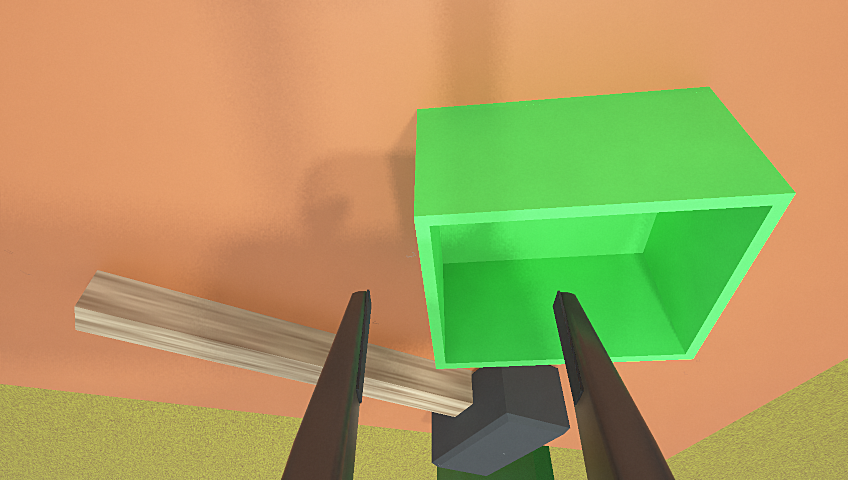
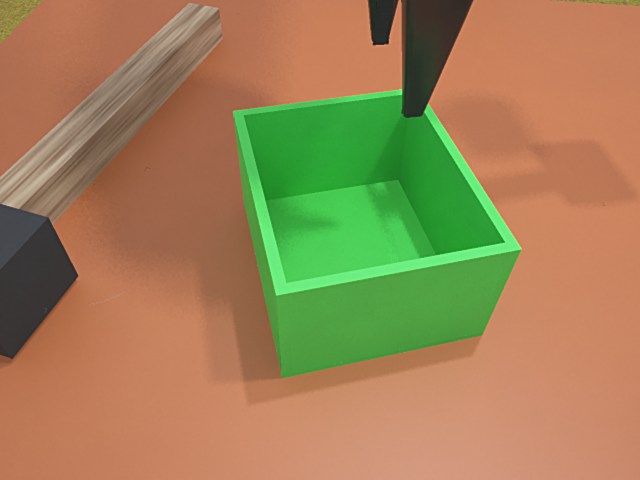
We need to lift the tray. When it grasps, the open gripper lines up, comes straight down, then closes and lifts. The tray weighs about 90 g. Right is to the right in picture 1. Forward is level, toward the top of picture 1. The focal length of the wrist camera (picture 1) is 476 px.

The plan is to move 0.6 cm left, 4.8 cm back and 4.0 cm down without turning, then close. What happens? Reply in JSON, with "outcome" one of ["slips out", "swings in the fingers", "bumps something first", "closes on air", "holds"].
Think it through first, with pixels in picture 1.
Open fingertips: (372, 290) and (497, 290)
Their height above the table: 3.1 cm
Way in: clear.
The fingers overlap it by 2.4 cm from their tips.
Width at the pads: 0.3 cm
Once gripped, the pads press on it head-on.
Weight: about 90 g
Center of mass: (558, 229), 5.4 cm horizontally from the middle of where it's gripped
The pads can hold that.
Answer: {"outcome": "holds"}
